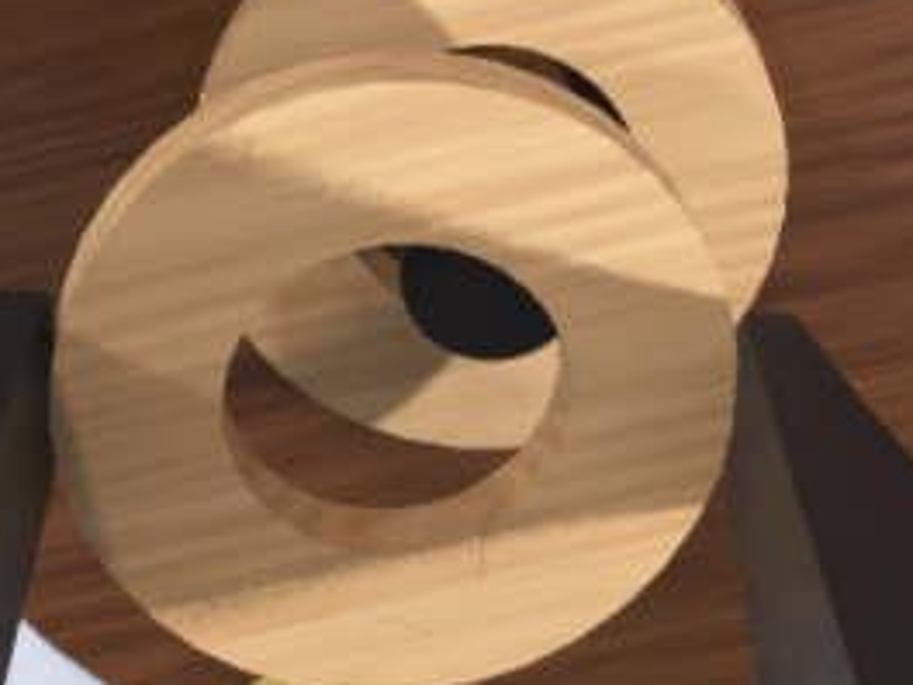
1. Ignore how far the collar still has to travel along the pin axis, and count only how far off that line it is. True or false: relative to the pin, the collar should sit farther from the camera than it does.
False
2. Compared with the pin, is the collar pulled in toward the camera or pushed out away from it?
Pushed out
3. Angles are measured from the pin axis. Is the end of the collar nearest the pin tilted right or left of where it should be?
left
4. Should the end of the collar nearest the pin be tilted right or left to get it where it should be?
right
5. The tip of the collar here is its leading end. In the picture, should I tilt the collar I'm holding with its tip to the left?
No
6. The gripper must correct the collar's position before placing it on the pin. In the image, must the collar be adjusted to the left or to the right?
To the right
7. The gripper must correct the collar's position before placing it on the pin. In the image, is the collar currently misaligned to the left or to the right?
To the left
